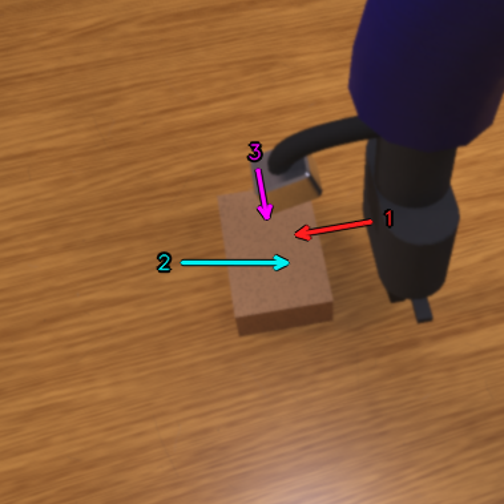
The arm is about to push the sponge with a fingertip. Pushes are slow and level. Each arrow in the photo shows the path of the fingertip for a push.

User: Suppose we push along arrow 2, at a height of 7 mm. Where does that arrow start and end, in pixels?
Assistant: From [182, 262] to [286, 262]

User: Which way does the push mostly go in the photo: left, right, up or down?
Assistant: right

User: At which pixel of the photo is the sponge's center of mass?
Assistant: [274, 257]

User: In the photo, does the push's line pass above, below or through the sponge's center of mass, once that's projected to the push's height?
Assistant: Through it

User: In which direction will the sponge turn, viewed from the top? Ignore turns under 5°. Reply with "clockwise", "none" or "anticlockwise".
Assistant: none
